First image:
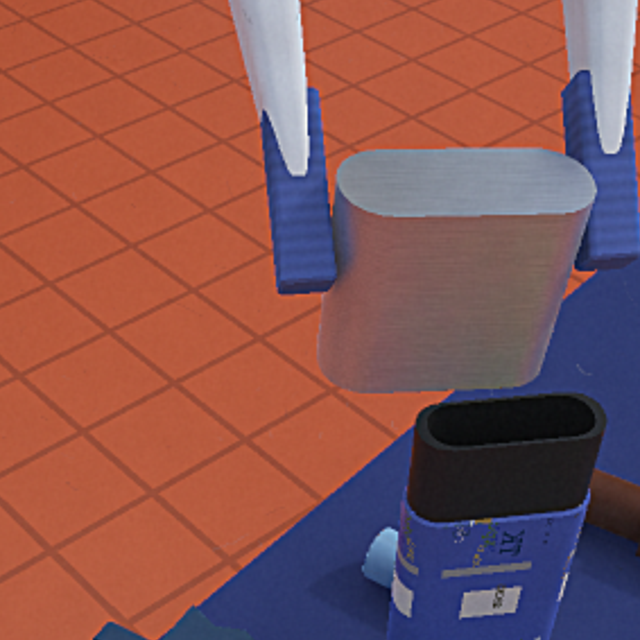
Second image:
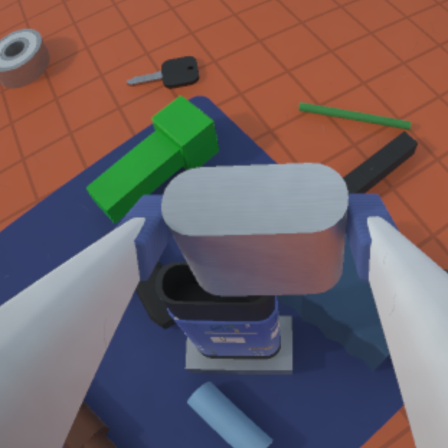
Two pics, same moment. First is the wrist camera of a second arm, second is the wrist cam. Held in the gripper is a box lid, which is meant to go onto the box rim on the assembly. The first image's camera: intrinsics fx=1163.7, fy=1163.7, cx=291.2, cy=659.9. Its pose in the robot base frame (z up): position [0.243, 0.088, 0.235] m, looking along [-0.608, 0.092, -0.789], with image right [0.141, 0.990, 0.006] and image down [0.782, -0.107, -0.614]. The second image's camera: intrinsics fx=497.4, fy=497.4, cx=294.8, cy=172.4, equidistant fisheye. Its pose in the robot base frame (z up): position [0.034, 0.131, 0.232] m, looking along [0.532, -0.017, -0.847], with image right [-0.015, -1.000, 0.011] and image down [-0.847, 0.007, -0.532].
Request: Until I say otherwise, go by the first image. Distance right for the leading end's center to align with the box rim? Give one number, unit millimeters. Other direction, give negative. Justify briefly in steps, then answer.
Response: Leading end at (429, 358), box rim at (511, 420)
Gap along the axis ≈ 15.4 mm
Pushed straight on, it lands at (421, 427)
Its miss has a component of 88.2 px left
Scale that way ≈ 5.47 px/mm
Offset = 88.2 / 5.47 = 16.1 mm
Answer: +16.1
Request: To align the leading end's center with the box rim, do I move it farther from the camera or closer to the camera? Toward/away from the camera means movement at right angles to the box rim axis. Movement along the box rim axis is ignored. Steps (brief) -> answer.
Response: The first image: leading end at (429, 358), box rim at (511, 420)
The second image: leading end at (268, 265), box rim at (213, 283)
Let g be the gap along the axis, d the offset away from the first image's camera, and s the offset to the right in the first image
s ≈ -16.1 mm
In the first image it looks 8.1 mm out along the axis: 0.77 g + 0.64 d + 0.03 s = 8.1
In the second image it looks -1.3 mm out along the axis: 0.36 g - 0.68 d + 0.64 s = -1.3
Solving: g = 15.4 mm, d = -5.1 mm
Answer: Farther
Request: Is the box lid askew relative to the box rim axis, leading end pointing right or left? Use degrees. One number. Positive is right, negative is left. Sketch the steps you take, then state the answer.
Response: Leading end at (429, 358)
30 mm back along its center line: (462, 203)
If it were straight, that would be at (449, 197)
The difference has a component of 14.6 px right
At about 6.59 px/mm, that's 14.6 / 6.59 = 2.2 mm
Its upper end leans asin(2.2 / 30) = 4° that way, so its leading end points left
Answer: -4
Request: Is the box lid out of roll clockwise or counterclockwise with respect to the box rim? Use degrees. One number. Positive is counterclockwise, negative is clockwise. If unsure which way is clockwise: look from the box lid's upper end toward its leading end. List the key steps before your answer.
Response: Across its leading end, its midline runs from (317, 362) to (538, 354)
Matched to the box rim, that would run from (317, 362) to (538, 354)
So it's rolled about 0°
Answer: 0
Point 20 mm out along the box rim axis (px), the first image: (529, 329)
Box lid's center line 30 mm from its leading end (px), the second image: (255, 207)
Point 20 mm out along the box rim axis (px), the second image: (202, 257)
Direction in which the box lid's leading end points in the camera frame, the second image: [0.05, 0.58, 0.81]
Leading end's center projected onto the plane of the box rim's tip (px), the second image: (270, 284)
